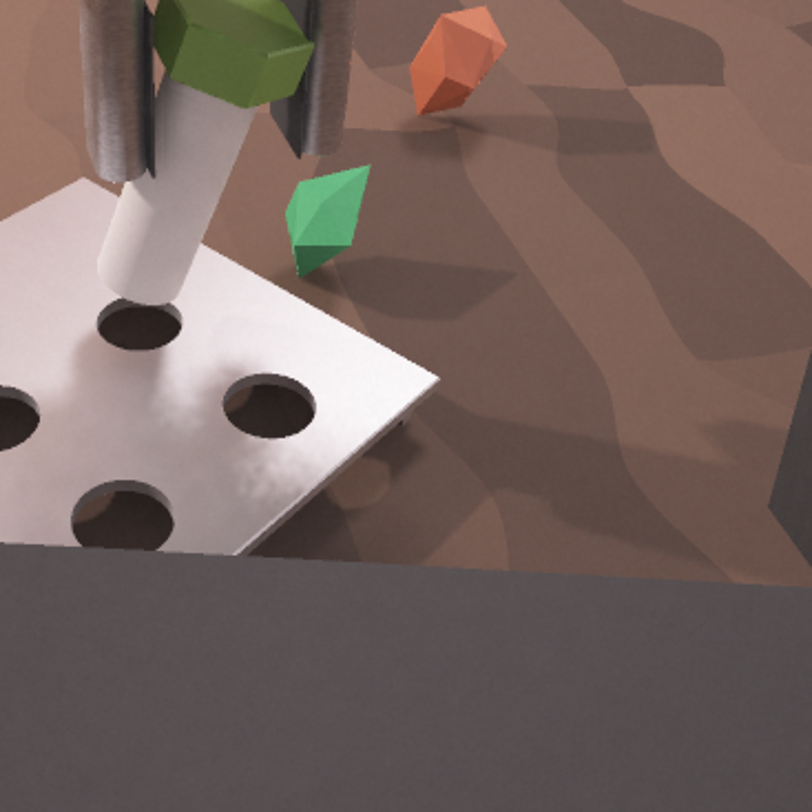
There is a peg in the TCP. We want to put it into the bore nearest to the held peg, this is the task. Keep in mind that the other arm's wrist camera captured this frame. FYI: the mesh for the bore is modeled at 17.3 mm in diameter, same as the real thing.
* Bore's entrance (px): (139, 322)
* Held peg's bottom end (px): (139, 275)
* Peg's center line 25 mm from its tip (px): (180, 170)
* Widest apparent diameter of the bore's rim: 86 px
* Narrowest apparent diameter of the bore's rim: 56 px
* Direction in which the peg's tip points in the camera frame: [-0.32, 0.72, 0.62]
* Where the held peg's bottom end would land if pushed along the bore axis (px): (140, 322)
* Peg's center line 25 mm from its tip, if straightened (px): (136, 164)
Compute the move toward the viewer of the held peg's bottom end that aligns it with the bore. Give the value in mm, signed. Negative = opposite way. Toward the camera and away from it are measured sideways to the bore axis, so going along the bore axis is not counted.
0
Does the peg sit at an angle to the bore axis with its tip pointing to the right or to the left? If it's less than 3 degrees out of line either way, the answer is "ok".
Left
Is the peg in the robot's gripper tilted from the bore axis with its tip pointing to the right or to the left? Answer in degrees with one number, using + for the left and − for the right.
18
